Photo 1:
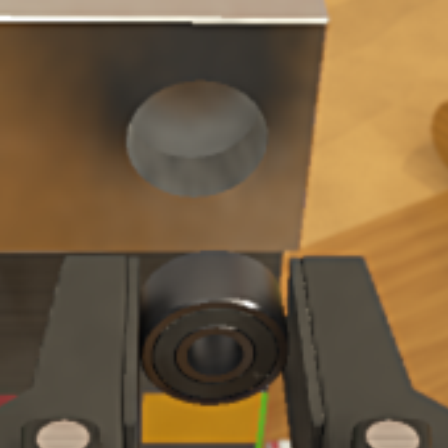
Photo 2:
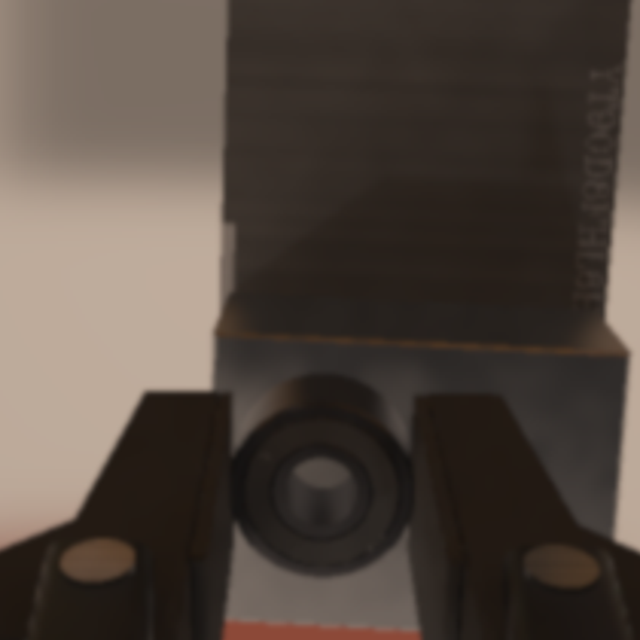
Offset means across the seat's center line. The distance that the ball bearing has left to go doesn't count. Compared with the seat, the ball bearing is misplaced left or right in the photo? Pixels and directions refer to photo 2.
Left
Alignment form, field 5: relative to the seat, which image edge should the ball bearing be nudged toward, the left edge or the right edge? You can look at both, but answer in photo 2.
Right edge
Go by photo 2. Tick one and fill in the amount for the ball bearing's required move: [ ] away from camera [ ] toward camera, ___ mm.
Away from camera, 10.8 mm
